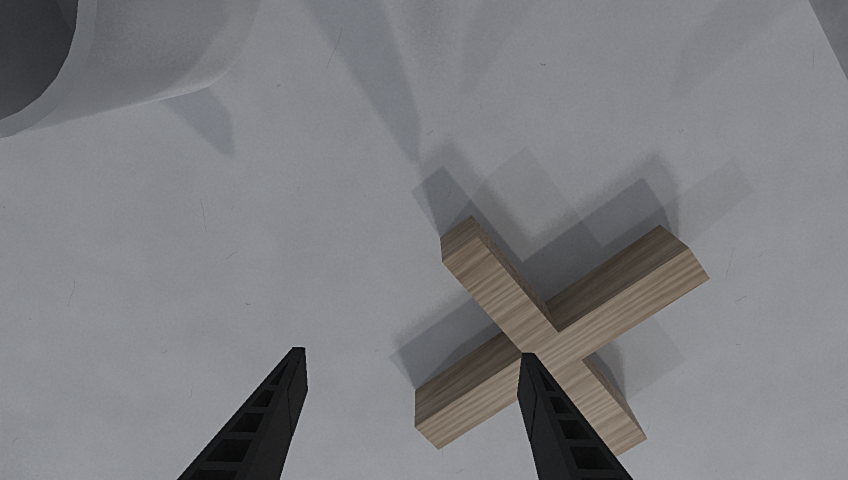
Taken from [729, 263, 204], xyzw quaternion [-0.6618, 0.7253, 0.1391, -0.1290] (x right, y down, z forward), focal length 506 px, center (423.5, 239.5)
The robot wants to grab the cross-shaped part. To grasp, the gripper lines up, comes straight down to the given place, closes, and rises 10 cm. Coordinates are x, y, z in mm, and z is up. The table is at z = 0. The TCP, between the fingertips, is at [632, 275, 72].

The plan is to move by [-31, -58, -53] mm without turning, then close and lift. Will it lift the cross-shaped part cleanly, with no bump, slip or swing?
Yes

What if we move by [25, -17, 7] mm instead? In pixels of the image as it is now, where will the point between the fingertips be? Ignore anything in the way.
[463, 309]

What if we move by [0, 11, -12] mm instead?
[380, 351]

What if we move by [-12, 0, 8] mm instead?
[416, 420]

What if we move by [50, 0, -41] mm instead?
[401, 182]

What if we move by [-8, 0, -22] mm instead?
[417, 353]

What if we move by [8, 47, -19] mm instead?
[277, 328]

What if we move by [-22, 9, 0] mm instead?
[392, 429]

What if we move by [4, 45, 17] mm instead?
[253, 409]
